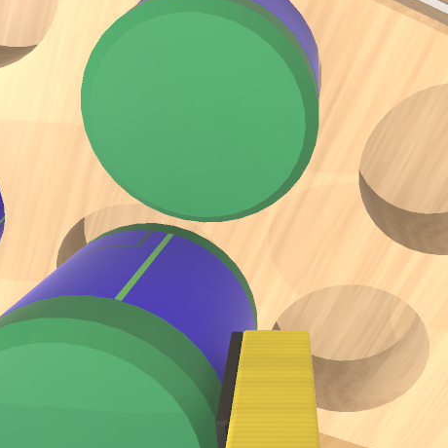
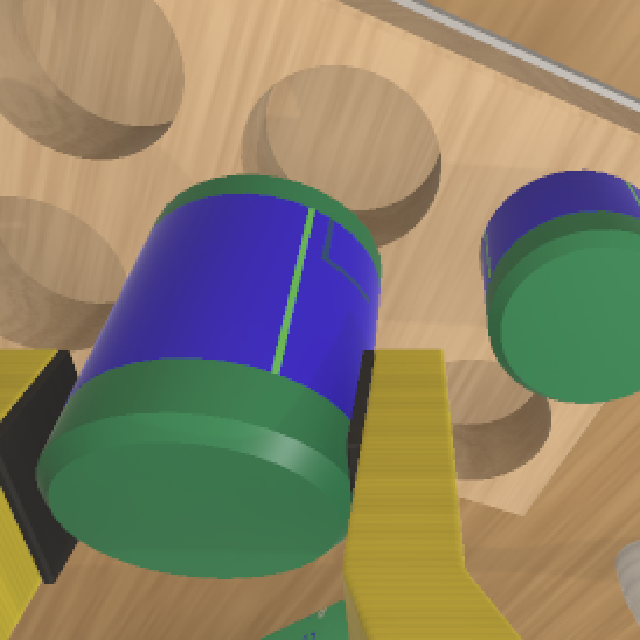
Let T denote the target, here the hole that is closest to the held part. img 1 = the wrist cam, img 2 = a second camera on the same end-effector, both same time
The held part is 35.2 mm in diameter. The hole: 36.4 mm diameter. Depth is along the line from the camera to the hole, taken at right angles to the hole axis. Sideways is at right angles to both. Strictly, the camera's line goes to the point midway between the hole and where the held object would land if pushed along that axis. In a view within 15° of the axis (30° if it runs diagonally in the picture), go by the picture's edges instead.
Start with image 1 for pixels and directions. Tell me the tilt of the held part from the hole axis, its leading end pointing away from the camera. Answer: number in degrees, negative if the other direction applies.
12
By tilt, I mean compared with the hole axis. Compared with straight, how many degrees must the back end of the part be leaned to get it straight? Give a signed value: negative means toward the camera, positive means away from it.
+12°
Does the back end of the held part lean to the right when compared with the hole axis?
no
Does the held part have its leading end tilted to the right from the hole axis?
yes
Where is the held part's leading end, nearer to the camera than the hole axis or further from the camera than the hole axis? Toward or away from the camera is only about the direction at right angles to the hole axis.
nearer
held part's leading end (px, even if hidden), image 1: x=159, y=316
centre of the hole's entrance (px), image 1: x=143, y=280
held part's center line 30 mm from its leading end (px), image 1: x=103, y=407
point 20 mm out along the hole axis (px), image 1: x=118, y=340
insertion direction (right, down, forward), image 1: [0.00, -0.47, 0.88]
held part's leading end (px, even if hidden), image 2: x=271, y=256
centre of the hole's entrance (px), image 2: x=341, y=164
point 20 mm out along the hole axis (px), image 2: x=323, y=213
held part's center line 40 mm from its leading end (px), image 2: x=206, y=494
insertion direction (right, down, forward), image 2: [0.00, -0.47, 0.88]
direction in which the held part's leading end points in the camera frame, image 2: [-0.01, -0.66, 0.75]
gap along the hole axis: 22 mm
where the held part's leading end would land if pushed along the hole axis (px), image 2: x=298, y=198
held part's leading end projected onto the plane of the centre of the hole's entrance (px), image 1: x=181, y=252
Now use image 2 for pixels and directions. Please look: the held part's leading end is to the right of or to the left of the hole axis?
left
